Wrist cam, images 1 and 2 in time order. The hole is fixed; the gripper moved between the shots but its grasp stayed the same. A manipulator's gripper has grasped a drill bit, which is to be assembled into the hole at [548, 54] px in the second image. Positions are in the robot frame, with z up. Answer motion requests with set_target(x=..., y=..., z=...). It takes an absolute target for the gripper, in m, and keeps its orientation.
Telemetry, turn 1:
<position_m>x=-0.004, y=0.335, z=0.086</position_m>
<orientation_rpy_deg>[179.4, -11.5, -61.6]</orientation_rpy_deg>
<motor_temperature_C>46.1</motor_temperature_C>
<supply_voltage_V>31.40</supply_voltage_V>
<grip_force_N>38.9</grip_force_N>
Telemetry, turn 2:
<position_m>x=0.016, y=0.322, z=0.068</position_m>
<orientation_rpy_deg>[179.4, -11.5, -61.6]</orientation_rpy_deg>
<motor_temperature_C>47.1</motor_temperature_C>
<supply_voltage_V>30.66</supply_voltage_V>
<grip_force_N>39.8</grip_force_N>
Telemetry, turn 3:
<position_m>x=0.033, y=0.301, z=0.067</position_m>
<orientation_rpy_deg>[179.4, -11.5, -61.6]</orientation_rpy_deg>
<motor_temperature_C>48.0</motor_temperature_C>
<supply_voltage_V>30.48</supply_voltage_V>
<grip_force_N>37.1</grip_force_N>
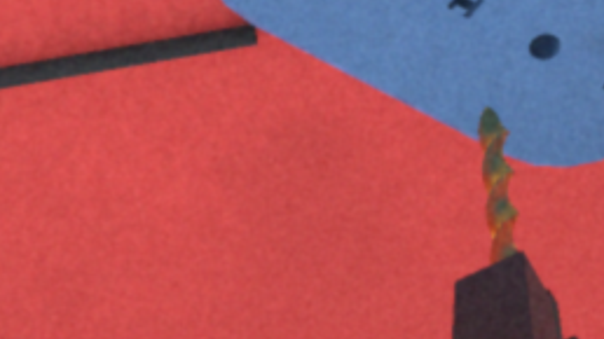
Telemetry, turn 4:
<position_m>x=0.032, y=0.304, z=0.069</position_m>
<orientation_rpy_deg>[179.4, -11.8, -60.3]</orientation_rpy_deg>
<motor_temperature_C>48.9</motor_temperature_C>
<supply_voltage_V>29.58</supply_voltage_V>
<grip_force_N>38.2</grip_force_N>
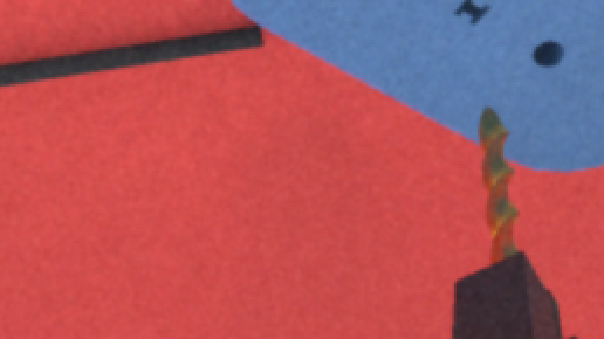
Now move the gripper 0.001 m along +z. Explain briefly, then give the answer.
Now at x=0.032, y=0.304, z=0.069
Move by x=0.000, y=0.000, z=0.001
x: 0.032 + 0.000 = 0.032
y: 0.304 + 0.000 = 0.304
z: 0.069 + 0.001 = 0.070
So: set_target(x=0.032, y=0.304, z=0.070)
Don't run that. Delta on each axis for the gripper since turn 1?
x=0.036, y=-0.031, z=-0.017
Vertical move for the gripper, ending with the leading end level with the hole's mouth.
set_target(x=0.032, y=0.304, z=0.058)
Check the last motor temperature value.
48.9 C
